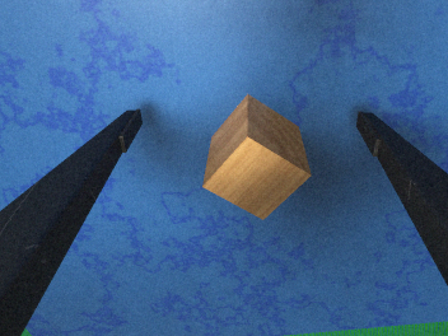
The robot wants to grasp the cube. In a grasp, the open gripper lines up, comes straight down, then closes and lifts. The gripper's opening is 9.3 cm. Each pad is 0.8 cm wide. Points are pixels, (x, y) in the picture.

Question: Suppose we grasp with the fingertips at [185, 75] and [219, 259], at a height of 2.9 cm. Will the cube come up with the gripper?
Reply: No.
